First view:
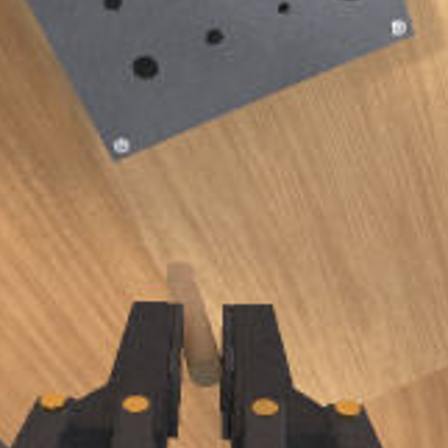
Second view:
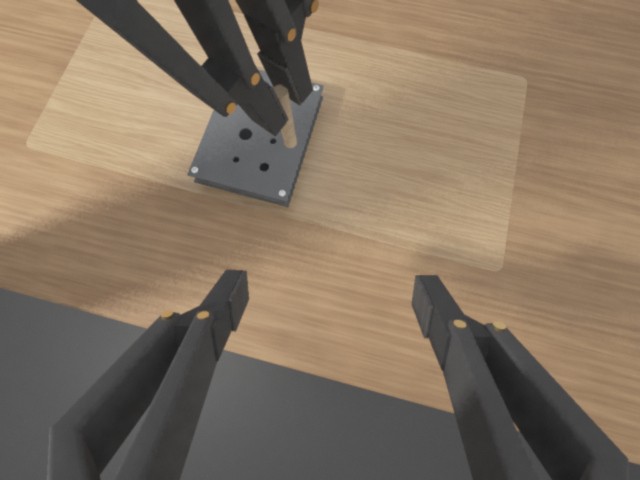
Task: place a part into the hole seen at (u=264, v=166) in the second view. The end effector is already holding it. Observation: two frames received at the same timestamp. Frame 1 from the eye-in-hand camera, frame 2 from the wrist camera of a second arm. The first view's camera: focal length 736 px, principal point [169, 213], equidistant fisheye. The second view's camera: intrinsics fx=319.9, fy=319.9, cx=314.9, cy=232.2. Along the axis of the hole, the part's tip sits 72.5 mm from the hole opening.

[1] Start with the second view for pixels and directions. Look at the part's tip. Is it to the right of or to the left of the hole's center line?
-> Right

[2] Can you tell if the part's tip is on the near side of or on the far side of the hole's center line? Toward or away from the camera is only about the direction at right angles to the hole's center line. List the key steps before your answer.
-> The second view: tip at [290, 142], hole at [264, 166]
The first view: tip at [179, 273], hole at [145, 68]
Let g be the gap along the axis, d the offset away from the second view's camera, and s the offset to the right in the second view
s ≈ 23.0 mm
In the second view it looks 8.9 mm out along the axis: 0.45 g + 0.89 d - 0.08 s = 8.9
In the first view it looks 56.5 mm out along the axis: 0.34 g - 0.66 d + 0.67 s = 56.5
Solving: g = 72.8 mm, d = -24.7 mm
So: Near side

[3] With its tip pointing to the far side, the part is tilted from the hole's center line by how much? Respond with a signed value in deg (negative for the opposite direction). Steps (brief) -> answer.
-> If it were straight, the part would be seen about 30° from end-on
It's seen about 35° from end-on
Its tail end leans 35 - 30 = 5° to the far side, so its tip points to the near side
So: -5
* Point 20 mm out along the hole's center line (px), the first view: [149, 89]
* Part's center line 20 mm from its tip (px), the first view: [190, 314]
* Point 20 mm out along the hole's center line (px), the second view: [260, 155]
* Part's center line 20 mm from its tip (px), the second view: [286, 122]
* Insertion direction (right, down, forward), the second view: [0.00, 0.24, 0.97]
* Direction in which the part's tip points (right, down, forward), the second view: [0.05, 0.31, 0.95]
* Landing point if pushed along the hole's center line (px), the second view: [297, 186]
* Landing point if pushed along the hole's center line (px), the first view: [157, 156]

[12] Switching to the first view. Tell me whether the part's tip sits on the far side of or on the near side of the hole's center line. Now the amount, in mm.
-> 34.0 mm to the far side

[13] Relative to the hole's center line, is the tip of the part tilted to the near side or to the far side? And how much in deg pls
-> 4 deg to the far side

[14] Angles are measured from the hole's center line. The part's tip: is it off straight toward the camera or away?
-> Away, by 4°.
